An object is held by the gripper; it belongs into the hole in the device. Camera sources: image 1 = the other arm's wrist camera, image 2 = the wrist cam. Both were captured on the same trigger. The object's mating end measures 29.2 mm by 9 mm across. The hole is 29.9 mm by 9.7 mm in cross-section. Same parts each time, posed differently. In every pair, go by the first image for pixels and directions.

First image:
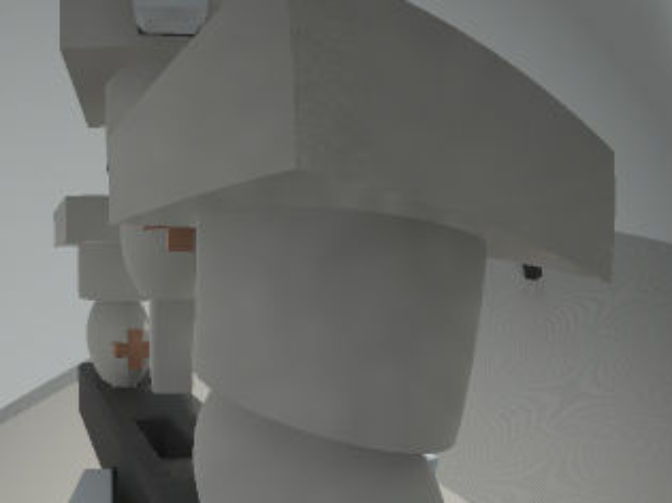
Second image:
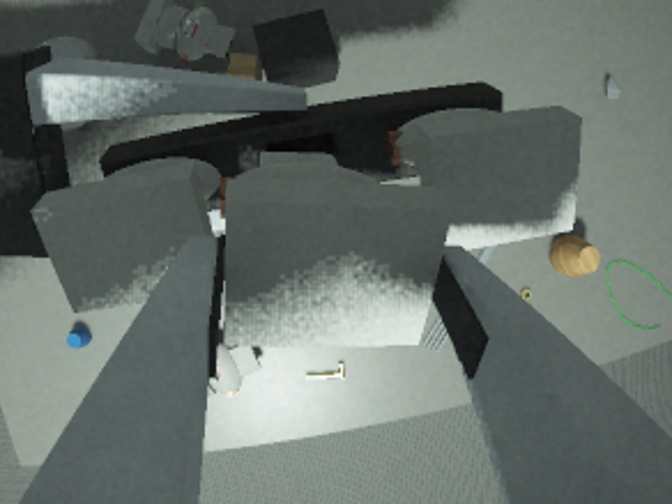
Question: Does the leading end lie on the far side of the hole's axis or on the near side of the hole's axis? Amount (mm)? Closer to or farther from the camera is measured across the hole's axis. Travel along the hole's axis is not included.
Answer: 3.8 mm to the near side
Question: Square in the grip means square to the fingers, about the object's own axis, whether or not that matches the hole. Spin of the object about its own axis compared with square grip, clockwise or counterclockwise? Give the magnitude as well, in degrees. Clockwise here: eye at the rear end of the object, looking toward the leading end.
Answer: 0°
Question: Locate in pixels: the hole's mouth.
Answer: (164, 434)

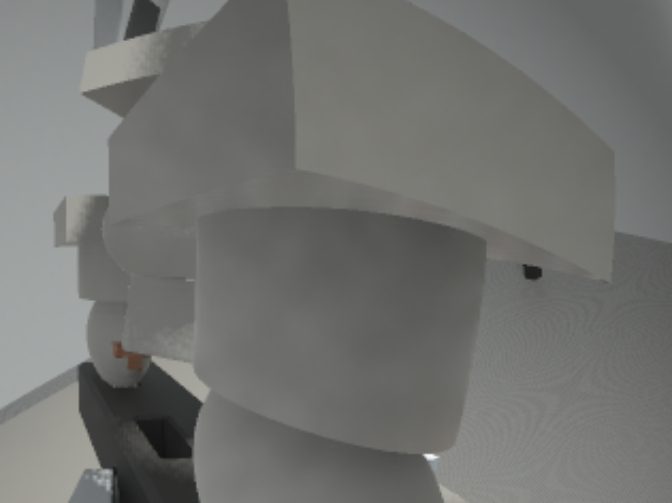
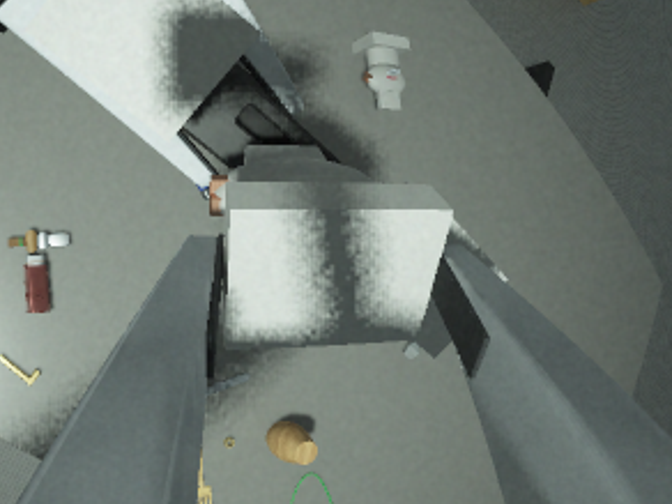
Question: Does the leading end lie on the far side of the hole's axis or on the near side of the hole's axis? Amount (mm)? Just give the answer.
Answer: 5.3 mm to the far side
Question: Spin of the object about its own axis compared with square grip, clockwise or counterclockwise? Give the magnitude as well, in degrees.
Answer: 1° clockwise
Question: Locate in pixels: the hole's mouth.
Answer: (164, 434)
